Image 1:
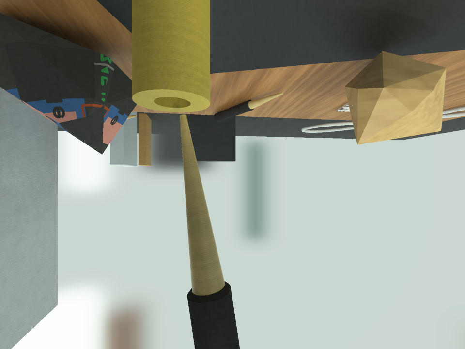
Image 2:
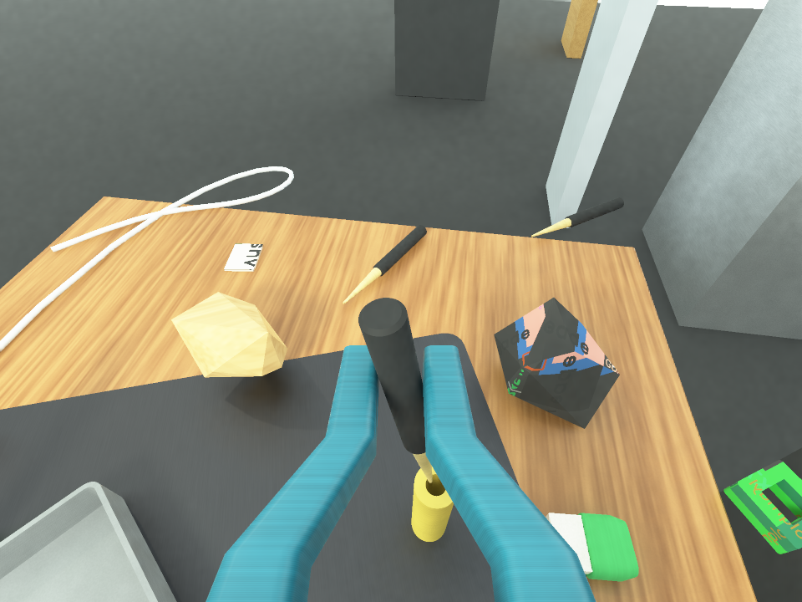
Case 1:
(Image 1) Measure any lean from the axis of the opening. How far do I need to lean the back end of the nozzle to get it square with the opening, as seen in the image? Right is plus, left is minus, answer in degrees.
-8°
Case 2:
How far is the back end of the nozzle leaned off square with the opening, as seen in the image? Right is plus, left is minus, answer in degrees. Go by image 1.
8°
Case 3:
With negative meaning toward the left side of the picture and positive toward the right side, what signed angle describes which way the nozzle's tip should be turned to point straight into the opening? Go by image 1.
+8°
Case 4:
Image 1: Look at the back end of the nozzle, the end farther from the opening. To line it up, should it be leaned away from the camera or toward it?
Away
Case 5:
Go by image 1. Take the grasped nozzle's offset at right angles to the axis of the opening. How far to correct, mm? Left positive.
2 mm
